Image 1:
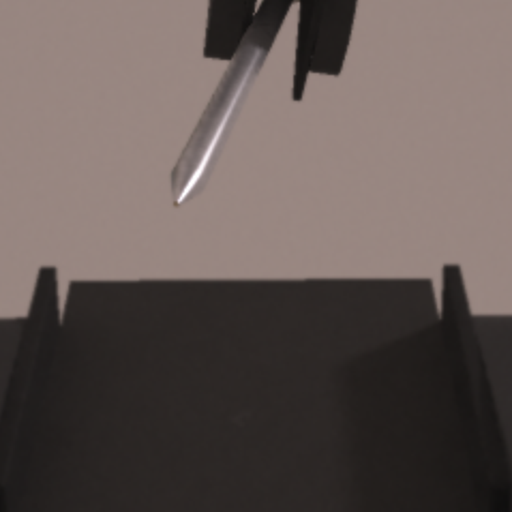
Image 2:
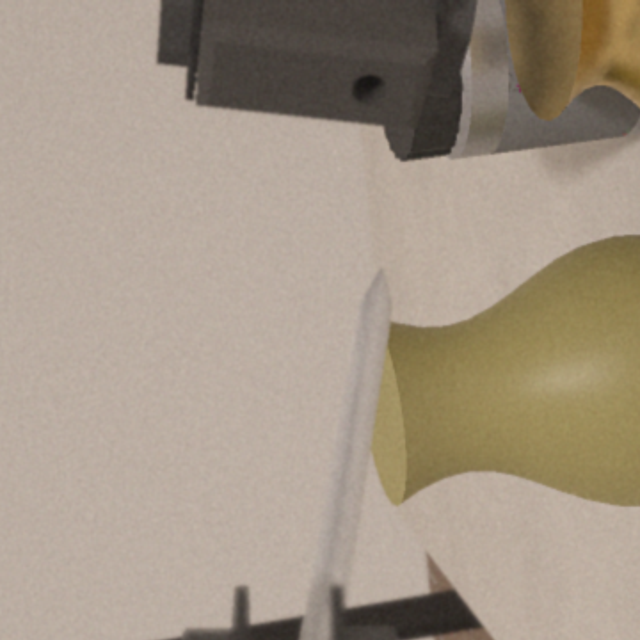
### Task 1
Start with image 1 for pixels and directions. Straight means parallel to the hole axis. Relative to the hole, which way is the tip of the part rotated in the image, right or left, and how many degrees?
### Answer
Left, 9 degrees
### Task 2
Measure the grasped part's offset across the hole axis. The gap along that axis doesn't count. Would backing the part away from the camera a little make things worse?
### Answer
Yes
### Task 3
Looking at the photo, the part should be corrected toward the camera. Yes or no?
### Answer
Yes
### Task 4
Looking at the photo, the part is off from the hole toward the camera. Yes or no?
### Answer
No
